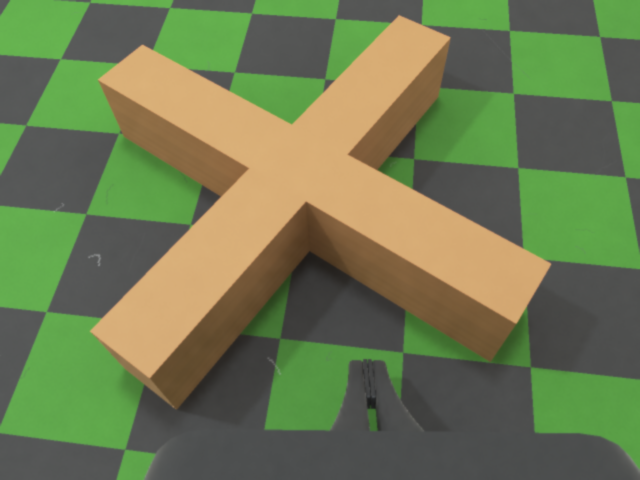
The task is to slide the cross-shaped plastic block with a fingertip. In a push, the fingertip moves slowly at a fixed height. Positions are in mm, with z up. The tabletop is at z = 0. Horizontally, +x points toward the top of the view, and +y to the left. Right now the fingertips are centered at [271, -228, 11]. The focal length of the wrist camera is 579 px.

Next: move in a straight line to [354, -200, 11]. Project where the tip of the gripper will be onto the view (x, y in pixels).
[285, 153]

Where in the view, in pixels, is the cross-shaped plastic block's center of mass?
[300, 189]

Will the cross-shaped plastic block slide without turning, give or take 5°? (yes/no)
yes

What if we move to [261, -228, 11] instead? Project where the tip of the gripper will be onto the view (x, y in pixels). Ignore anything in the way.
[368, 398]

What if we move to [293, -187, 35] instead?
[226, 264]
